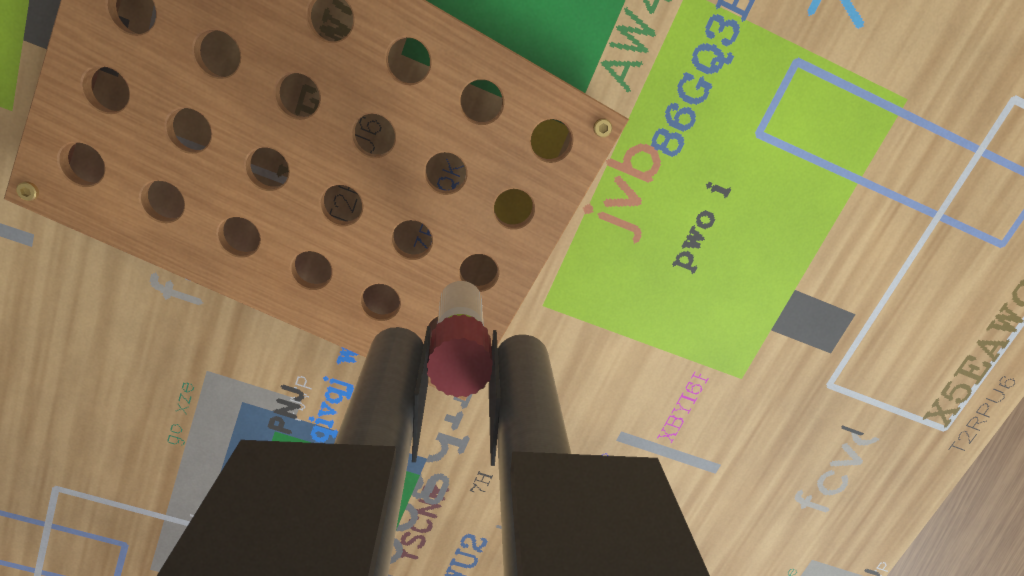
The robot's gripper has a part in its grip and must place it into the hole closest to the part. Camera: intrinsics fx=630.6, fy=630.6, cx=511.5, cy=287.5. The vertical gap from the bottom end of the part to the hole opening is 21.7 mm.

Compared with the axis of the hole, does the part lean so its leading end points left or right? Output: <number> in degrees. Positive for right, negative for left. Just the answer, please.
-1
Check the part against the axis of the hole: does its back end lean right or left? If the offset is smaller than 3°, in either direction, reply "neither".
neither
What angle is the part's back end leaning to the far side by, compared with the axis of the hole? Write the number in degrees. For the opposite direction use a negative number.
0
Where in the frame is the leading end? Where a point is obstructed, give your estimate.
(460, 299)
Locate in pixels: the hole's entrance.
(478, 272)
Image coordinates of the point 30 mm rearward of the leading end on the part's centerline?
(460, 349)
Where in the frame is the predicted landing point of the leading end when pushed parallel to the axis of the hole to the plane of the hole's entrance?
(462, 272)
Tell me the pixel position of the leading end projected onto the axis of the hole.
(479, 299)
